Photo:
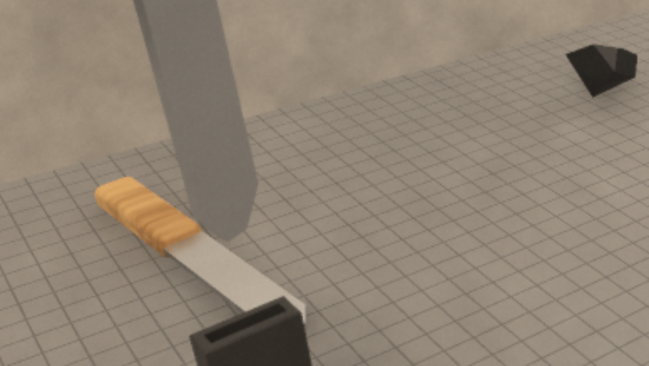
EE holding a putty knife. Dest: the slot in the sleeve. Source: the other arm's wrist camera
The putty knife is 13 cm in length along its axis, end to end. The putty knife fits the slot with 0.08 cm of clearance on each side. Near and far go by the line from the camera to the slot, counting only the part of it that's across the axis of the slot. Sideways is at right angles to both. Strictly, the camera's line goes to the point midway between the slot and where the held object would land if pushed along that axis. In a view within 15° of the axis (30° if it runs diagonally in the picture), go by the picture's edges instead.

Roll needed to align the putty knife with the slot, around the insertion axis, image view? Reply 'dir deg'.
cw 23
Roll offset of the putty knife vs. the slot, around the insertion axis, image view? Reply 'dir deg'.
ccw 23
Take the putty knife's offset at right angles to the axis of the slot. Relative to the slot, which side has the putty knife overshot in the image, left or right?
Right
